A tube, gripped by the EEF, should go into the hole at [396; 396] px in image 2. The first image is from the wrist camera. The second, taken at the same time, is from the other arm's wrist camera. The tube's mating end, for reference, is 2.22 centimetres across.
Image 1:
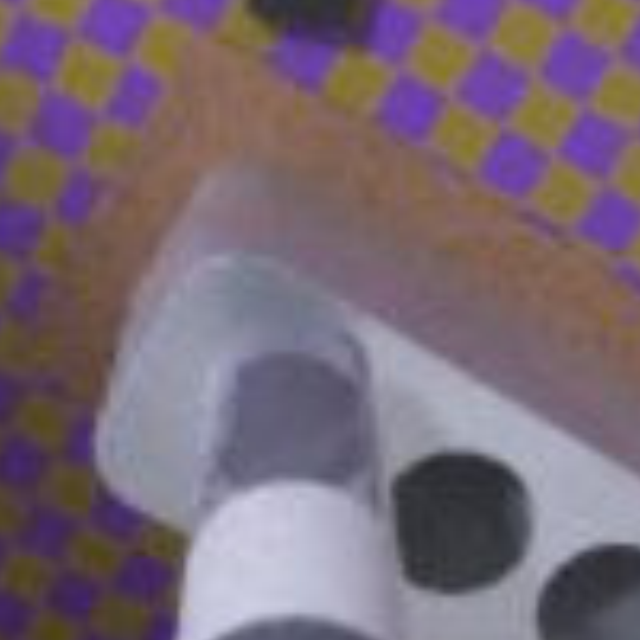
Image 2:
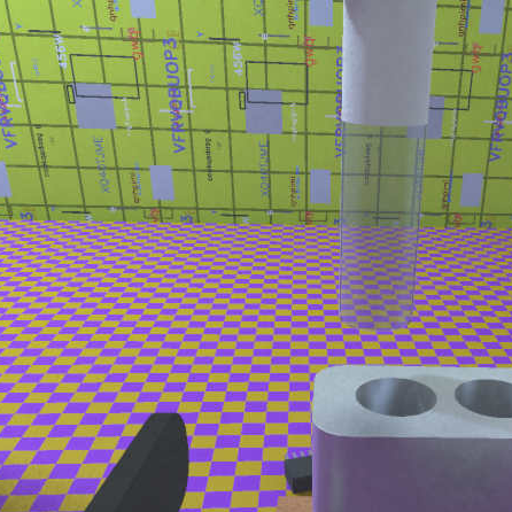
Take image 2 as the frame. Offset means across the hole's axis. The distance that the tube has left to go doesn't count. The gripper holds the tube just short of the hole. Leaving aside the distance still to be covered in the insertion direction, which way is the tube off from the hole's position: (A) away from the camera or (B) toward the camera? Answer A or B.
A
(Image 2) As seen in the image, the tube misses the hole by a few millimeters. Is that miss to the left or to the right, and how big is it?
To the left, 7.6 mm
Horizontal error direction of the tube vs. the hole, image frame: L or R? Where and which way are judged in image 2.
L
